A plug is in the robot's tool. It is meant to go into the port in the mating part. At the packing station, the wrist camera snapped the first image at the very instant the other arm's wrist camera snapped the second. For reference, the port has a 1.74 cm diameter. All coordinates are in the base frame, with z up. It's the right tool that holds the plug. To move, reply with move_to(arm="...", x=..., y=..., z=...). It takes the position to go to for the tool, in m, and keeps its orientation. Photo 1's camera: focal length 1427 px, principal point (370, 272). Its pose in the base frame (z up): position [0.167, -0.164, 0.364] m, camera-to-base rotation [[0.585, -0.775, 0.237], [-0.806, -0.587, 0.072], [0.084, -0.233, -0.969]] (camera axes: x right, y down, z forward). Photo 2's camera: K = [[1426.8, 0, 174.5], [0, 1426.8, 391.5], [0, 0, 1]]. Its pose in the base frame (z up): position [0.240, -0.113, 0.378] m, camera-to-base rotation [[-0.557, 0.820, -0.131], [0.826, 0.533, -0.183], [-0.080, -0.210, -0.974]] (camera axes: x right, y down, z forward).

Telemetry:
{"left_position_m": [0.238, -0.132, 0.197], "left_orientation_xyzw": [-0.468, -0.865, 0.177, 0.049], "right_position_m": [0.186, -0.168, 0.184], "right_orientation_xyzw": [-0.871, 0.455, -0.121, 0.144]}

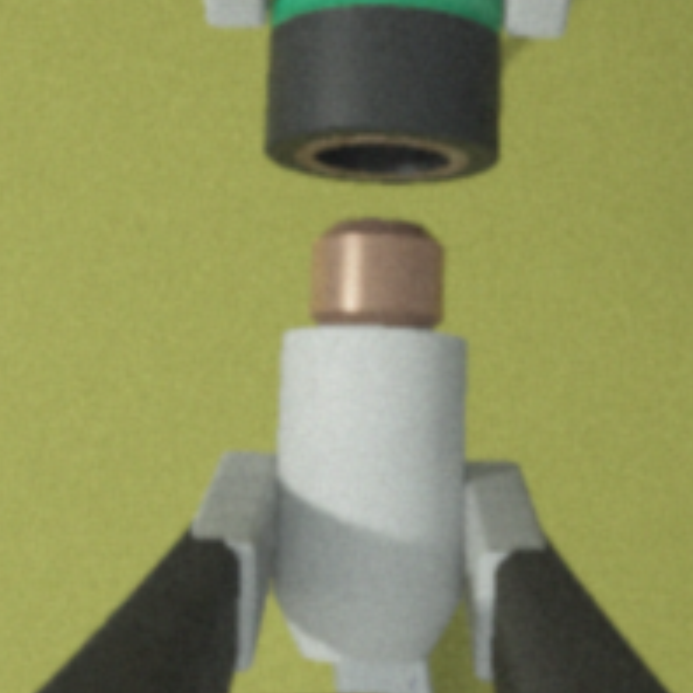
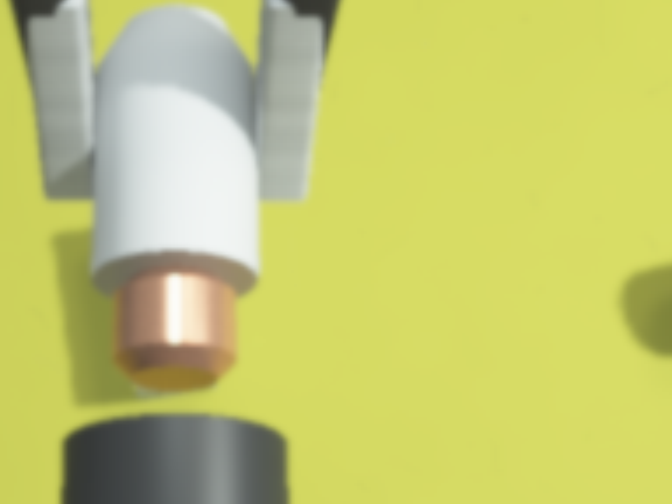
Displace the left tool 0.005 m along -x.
move_to(arm="left", x=0.233, y=-0.132, z=0.197)
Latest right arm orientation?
[-0.871, 0.455, -0.121, 0.144]
